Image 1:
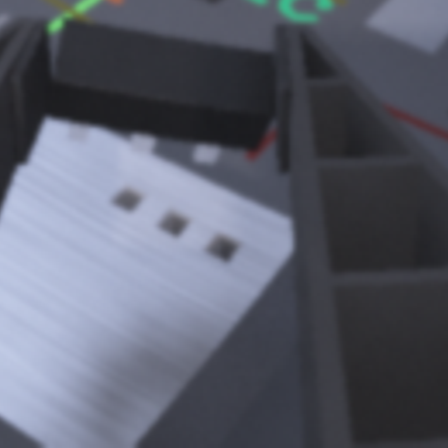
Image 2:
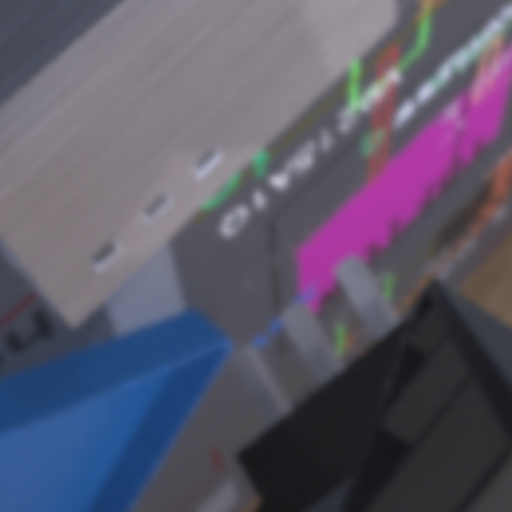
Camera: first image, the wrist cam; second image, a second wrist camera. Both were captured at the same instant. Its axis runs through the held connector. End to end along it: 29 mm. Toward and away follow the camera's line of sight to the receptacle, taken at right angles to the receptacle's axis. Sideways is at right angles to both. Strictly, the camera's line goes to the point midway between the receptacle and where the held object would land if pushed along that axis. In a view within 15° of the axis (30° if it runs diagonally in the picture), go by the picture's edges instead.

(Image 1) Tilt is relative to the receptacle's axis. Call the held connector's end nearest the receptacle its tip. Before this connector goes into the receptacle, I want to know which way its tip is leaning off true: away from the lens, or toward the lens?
Away from the lens

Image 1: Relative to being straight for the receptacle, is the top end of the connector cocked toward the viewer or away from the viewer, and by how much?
Toward the viewer, 15°

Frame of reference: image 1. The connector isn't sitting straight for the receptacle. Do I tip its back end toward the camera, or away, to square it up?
Away

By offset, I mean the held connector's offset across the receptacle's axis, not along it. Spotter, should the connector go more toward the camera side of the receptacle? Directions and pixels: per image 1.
No

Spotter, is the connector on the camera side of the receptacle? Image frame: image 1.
Yes

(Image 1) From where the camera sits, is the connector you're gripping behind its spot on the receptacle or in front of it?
In front

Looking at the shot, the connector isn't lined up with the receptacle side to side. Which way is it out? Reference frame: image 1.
Left

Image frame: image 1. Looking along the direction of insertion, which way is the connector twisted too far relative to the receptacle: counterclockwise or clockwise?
counterclockwise

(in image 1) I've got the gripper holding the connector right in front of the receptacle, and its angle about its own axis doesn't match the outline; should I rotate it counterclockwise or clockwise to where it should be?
Rotate it 32° clockwise.

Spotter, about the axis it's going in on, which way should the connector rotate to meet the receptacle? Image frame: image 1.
Clockwise

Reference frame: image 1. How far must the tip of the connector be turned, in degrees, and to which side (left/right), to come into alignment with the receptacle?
11 degrees, right
